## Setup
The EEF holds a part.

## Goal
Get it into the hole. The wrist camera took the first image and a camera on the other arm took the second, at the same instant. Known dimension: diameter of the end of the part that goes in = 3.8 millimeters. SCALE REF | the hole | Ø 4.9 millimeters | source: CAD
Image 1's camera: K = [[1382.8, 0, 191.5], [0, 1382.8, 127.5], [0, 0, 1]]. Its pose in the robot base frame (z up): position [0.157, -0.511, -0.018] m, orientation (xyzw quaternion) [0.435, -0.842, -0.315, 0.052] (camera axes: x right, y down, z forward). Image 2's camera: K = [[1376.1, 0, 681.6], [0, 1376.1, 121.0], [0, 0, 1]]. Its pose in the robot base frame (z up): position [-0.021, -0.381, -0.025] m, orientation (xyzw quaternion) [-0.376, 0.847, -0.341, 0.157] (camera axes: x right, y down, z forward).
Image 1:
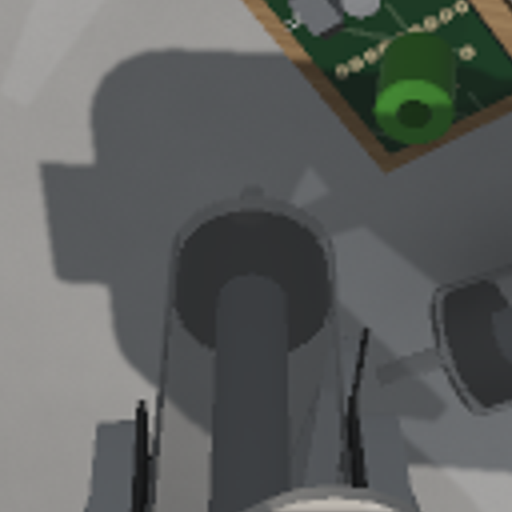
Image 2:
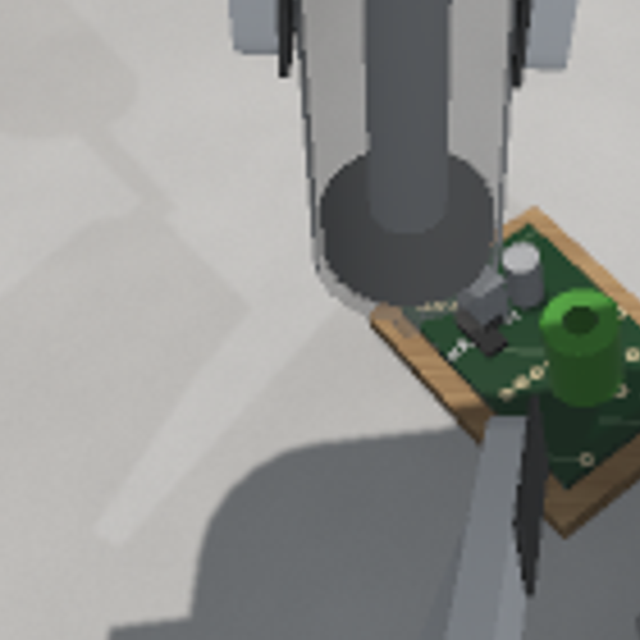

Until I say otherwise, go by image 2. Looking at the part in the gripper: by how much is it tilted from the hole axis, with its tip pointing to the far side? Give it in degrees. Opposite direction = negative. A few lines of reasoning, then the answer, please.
If it were straight, the part would be seen about 37° from end-on
It's seen about 38° from end-on
Its back end leans 38 - 37 = 1° to the far side, so its tip points to the near side
Answer: -1
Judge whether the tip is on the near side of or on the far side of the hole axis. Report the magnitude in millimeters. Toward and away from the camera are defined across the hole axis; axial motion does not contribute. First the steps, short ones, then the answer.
Image 2: tip at (408, 328), hole at (580, 320)
Image 1: tip at (253, 194), hole at (414, 114)
Let g be the gap along the axis, d the offset away from image 2's camera, and s the offset to the right in image 2
s ≈ -21.7 mm
In image 2 it looks 1.5 mm out along the axis: 0.59 g + 0.8 d + 0.08 s = 1.5
In image 1 it looks 13.1 mm out along the axis: 0.57 g - 0.81 d - 0.14 s = 13.1
Solving: g = 11.4 mm, d = -4.4 mm
Answer: Near side, 4.4 mm
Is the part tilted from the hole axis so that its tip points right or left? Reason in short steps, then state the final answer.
Tip at (408, 328)
30 mm back along its center line: (408, 157)
If it were straight, that would be at (366, 165)
The difference has a component of 41.8 px right
At about 9.41 px/mm, that's 41.8 / 9.41 = 4.4 mm
Its back end leans asin(4.4 / 30) = 8° that way, so its tip points left
Answer: Left
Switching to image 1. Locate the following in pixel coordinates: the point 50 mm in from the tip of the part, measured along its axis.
(250, 471)
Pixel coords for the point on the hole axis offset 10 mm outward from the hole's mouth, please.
(409, 157)
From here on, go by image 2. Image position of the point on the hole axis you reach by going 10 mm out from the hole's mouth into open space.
(575, 274)
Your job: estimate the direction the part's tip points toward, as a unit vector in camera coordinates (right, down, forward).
[-0.13, 0.72, 0.68]
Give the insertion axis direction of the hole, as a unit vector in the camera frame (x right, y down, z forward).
[0.01, 0.70, 0.72]
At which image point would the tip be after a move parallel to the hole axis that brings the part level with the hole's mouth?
(422, 379)
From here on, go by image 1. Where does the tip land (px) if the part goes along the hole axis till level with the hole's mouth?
(265, 145)
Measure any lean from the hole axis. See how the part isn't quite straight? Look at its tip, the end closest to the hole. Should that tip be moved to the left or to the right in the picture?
Right
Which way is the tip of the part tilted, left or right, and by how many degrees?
Left, 8 degrees
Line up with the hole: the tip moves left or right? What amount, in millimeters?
Right, 19.8 mm
